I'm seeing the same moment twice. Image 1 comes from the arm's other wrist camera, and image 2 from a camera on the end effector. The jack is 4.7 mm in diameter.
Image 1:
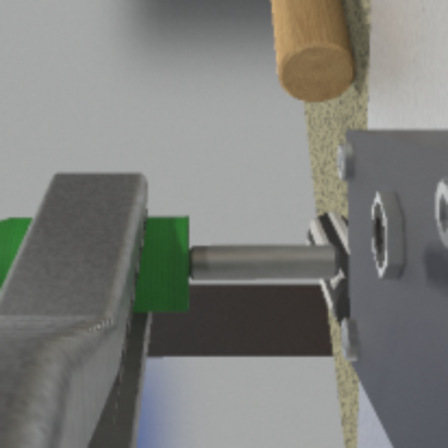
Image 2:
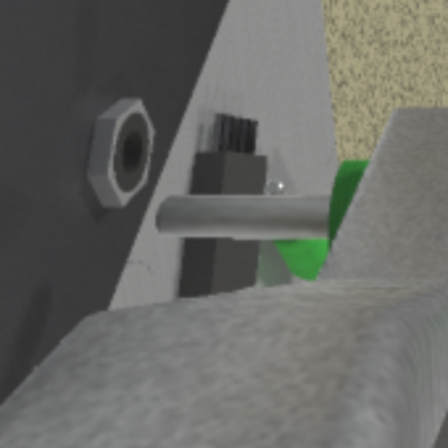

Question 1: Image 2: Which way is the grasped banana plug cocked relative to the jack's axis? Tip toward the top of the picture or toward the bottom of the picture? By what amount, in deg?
0°
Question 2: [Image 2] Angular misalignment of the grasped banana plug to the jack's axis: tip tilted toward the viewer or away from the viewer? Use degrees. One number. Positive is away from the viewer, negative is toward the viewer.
1
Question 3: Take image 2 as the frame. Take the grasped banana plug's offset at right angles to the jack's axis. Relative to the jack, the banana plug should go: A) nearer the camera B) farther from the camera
B
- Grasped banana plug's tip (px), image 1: x=338, y=261
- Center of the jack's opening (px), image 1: x=379, y=234
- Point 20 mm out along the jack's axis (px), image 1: x=226, y=235
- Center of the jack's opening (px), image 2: x=132, y=151
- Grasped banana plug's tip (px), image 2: x=161, y=216
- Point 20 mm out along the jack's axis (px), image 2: x=318, y=151
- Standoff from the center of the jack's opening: 6.6 mm
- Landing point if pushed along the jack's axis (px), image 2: x=94, y=216
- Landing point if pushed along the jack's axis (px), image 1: x=393, y=261
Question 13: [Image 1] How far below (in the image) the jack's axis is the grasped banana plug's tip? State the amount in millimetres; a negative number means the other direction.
3.2
